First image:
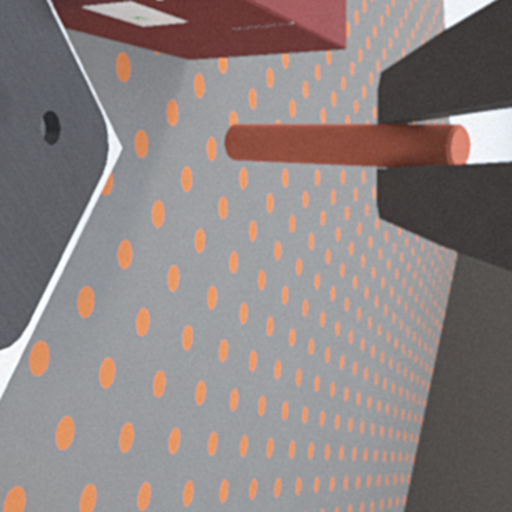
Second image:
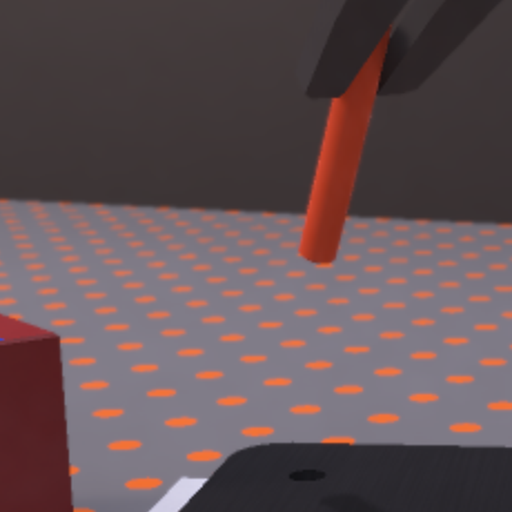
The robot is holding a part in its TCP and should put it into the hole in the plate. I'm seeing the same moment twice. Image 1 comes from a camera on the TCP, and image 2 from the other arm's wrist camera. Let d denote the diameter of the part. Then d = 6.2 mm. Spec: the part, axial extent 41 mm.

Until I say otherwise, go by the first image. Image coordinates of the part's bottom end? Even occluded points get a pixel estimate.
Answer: (235, 142)
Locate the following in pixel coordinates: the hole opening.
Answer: (50, 127)
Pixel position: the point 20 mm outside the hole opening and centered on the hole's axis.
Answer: (146, 124)
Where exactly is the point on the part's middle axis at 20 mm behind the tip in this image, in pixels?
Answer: (332, 144)
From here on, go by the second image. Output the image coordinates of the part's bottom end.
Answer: (316, 256)
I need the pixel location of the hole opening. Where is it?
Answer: (307, 475)
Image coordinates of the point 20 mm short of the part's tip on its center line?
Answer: (343, 143)
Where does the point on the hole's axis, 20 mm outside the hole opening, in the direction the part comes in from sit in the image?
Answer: (302, 359)
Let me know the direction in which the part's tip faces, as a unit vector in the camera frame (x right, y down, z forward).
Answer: [-0.25, 0.85, 0.47]
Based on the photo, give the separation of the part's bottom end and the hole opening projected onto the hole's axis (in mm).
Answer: 37
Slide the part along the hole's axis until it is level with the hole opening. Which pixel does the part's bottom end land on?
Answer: (324, 471)
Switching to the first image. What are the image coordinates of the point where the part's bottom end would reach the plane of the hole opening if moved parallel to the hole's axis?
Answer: (51, 146)
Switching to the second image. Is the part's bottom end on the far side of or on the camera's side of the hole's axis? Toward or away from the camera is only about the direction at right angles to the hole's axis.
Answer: far side
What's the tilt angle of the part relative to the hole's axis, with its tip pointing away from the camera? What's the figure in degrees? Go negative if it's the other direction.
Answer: 16.9
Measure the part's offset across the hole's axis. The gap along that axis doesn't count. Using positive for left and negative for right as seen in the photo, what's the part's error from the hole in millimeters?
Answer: -3 mm
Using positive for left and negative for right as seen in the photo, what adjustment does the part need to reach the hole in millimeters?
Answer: +3 mm
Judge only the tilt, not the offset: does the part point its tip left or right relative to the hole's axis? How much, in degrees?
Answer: 13.7° left
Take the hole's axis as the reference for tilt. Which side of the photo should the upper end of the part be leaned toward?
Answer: The left.
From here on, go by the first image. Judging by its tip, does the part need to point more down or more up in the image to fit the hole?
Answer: down
